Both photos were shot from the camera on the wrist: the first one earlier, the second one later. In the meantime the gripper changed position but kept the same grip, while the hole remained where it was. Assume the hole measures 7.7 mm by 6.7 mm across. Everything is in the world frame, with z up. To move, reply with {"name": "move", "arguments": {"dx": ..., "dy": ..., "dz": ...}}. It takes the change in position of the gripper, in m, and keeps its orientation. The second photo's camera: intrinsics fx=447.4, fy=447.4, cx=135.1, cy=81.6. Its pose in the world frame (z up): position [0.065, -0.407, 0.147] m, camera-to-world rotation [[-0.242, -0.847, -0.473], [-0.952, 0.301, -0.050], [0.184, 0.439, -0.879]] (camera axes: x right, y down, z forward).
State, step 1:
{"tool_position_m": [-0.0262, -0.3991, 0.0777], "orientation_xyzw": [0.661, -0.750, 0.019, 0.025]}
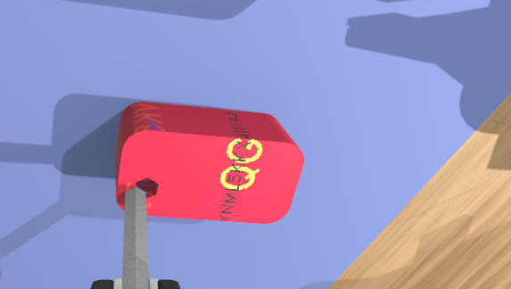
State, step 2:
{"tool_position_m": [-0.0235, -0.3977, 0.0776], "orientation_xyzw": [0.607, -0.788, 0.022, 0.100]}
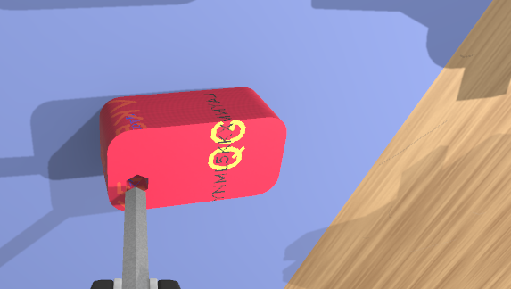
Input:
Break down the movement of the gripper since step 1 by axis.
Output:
[0.0027, 0.0014, -0.0001]

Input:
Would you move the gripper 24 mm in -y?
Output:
{"name": "move", "arguments": {"dx": 0.0000, "dy": -0.0240, "dz": 0.0000}}
